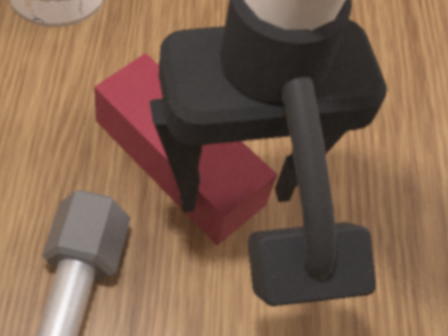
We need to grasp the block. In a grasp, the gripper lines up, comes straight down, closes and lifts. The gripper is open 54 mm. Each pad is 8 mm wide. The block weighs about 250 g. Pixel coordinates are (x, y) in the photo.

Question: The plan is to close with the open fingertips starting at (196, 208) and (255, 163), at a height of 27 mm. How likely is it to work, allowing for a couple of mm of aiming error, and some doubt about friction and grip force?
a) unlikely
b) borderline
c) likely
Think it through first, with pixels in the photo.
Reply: Way in: clear.
The fingers overlap it by 17 mm from their tips.
Width at the pads: 47 mm
Once gripped, the pads press on it head-on.
Weight: about 250 g
Center of mass: (180, 145), 45 mm horizontally from the middle of where it's gripped
The pads can hold that.
Answer: c
